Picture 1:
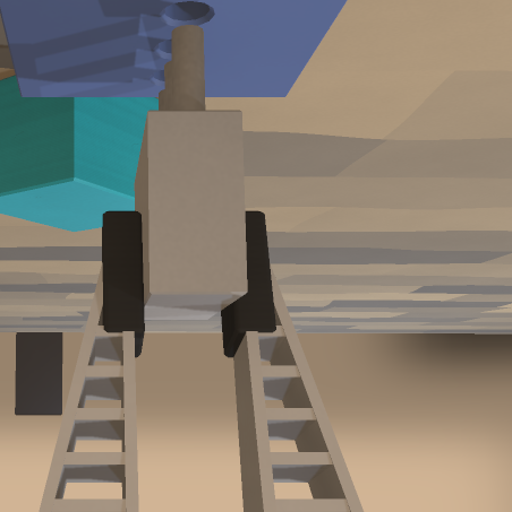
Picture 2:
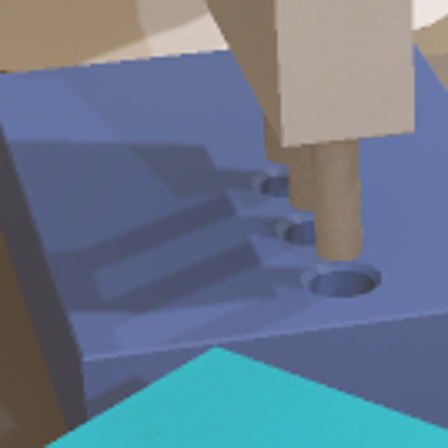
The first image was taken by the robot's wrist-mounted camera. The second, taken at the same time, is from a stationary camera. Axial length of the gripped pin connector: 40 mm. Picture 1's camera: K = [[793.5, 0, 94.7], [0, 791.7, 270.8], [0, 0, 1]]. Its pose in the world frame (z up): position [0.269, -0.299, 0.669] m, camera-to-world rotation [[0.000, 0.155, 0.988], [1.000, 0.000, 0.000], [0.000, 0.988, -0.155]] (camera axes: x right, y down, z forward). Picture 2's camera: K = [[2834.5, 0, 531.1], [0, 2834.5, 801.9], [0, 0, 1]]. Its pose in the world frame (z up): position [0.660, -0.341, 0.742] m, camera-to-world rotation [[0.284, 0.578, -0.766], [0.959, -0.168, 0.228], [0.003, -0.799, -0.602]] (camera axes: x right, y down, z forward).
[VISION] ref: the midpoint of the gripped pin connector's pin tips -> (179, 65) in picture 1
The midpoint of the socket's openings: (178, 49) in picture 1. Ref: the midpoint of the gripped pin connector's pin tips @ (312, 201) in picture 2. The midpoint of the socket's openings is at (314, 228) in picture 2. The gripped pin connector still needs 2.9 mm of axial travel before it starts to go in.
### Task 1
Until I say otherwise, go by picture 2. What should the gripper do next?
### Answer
It's lined up and straight, so slide it straight in.
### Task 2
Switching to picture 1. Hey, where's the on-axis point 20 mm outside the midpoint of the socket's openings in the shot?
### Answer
(180, 166)
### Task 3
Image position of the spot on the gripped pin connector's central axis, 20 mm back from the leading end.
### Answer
(181, 183)
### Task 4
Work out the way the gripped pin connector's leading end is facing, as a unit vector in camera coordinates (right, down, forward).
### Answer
[0.00, -0.99, 0.16]
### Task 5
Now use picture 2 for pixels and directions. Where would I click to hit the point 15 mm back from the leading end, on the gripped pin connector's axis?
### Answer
(306, 63)
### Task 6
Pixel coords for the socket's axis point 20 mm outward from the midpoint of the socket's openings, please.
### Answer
(306, 44)
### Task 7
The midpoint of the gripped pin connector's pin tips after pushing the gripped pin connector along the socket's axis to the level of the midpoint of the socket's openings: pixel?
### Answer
(313, 227)
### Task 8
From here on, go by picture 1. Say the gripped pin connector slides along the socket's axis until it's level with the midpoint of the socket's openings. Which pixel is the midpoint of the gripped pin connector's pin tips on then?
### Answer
(178, 48)
